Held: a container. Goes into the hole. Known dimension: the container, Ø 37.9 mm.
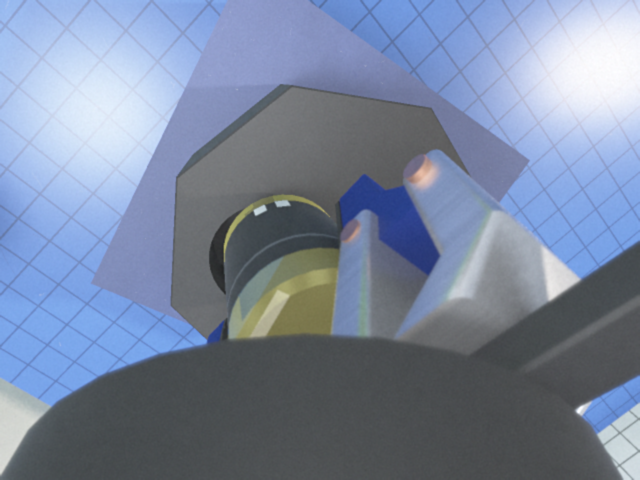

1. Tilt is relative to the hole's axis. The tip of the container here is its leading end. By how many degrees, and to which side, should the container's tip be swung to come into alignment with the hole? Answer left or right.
4 degrees, right

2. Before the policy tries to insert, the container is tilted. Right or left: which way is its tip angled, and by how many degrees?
Left, 4 degrees

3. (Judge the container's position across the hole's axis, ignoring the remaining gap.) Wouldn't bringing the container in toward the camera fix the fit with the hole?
No

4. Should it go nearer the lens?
No
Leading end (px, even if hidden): [281, 249]
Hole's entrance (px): [267, 259]
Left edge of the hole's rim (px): [209, 268]
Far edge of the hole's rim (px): [275, 308]
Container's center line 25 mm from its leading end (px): [295, 280]
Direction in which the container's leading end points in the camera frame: [-0.21, -0.33, 0.92]
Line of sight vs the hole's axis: 23 degrees
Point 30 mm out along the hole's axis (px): [272, 300]

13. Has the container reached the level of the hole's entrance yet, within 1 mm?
No
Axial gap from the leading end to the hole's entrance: 4.7 mm
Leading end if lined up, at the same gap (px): [268, 264]
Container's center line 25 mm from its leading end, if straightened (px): [288, 282]
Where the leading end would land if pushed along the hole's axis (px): [280, 244]
